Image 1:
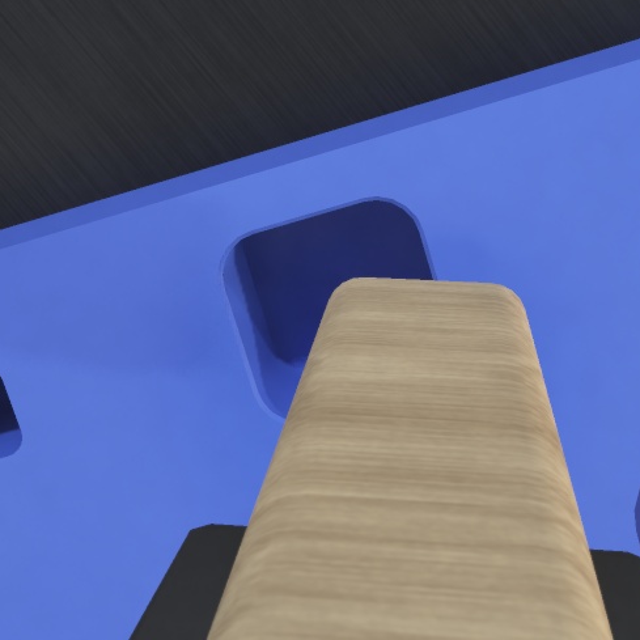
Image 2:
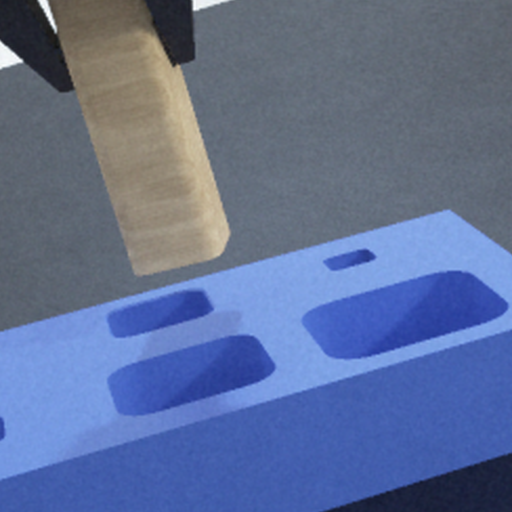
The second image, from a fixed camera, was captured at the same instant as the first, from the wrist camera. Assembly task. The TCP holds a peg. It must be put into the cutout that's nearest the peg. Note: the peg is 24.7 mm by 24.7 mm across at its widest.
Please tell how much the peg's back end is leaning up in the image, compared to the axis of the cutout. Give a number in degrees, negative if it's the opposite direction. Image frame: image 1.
-1
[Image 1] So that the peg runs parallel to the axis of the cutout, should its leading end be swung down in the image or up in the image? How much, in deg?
down, 1 degree
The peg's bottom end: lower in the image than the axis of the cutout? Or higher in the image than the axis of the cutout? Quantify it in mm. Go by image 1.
lower, 3.5 mm
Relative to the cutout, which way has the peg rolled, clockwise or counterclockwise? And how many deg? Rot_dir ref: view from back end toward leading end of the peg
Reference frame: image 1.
clockwise, 18 degrees
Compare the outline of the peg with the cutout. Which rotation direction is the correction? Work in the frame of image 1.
Counterclockwise
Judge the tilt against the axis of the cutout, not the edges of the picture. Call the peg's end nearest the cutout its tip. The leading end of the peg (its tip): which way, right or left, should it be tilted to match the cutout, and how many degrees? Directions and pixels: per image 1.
Left, 3°
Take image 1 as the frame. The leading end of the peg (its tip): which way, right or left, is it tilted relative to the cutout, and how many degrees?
Right, 3°
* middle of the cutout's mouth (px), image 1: [337, 314]
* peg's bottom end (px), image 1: [422, 375]
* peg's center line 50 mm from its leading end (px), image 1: [414, 555]
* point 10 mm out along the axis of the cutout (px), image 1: [335, 333]
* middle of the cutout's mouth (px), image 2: [159, 312]
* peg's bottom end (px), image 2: [183, 252]
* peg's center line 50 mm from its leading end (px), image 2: [129, 79]
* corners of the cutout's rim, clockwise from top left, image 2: [104, 312], [200, 285], [216, 312], [115, 340]
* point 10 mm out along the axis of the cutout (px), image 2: [150, 278]
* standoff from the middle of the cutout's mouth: 16.6 mm
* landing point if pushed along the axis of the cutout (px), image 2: [196, 309]
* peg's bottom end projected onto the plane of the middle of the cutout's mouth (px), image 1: [417, 340]
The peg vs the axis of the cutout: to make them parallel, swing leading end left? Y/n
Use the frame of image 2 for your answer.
yes
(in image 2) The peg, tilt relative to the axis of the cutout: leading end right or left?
right
